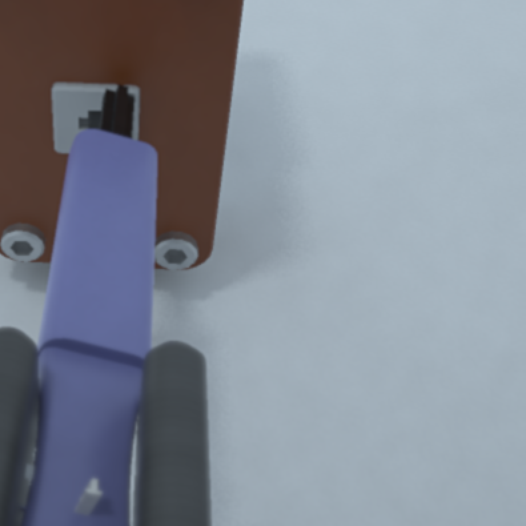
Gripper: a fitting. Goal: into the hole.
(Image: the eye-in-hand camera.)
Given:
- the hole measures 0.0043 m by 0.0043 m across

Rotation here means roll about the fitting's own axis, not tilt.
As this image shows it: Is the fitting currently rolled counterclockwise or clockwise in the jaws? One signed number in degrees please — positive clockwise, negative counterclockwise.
15
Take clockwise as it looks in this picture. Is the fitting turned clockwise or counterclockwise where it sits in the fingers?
clockwise
